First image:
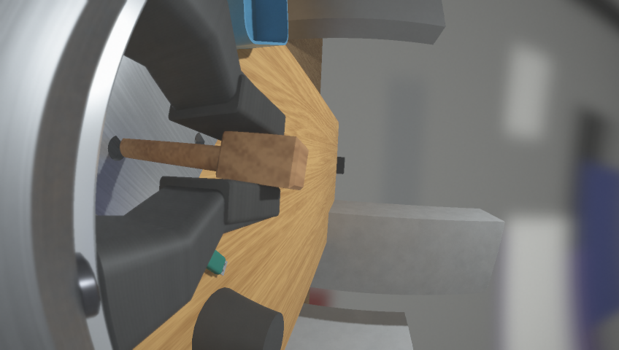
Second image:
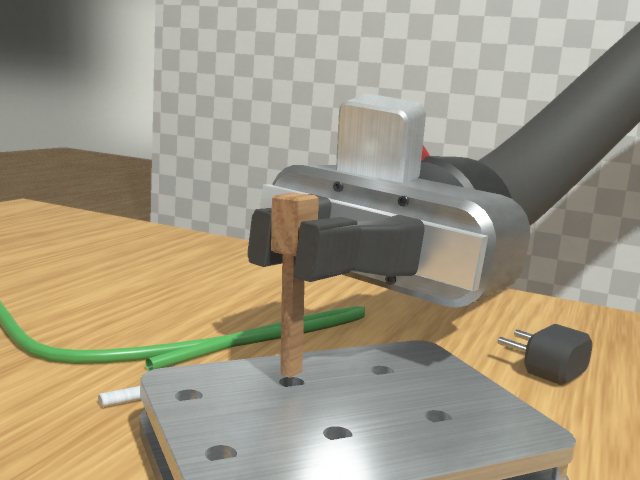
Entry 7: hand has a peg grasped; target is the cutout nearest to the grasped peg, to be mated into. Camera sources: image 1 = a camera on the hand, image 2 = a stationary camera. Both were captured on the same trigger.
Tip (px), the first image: (128, 146)
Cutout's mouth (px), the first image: (117, 148)
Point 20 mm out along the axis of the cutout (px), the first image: (146, 148)
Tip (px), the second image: (291, 372)
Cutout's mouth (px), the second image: (291, 382)
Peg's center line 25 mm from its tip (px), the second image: (292, 313)
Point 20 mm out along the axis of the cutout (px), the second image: (295, 336)
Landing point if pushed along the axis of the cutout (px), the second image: (290, 384)
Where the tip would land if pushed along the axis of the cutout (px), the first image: (121, 146)
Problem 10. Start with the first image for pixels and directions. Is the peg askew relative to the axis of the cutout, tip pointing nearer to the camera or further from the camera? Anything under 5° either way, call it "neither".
neither
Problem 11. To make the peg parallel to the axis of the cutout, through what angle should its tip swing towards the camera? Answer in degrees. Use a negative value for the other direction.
0.4
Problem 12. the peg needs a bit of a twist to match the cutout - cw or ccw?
cw
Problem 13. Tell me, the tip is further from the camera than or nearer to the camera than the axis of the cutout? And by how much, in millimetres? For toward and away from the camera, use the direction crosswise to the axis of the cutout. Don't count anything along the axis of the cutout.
Further, 2.2 mm
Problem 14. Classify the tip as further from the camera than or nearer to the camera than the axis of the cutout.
Further
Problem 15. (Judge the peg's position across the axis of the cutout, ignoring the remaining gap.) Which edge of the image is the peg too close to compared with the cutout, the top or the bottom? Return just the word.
top
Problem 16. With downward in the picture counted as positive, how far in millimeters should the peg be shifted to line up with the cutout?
+0.7 mm
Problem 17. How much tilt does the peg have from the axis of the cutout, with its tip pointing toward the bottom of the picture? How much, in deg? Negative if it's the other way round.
-3.2
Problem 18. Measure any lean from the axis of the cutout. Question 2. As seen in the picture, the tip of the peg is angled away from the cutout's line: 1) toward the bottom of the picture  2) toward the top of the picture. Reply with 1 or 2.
2
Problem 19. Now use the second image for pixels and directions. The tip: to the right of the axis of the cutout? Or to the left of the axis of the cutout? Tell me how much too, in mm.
Left, 0.4 mm
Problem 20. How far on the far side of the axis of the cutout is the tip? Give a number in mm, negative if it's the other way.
-2.3
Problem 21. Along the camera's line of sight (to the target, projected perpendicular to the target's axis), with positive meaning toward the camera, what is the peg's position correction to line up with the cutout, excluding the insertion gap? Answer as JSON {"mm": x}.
{"mm": -2.3}
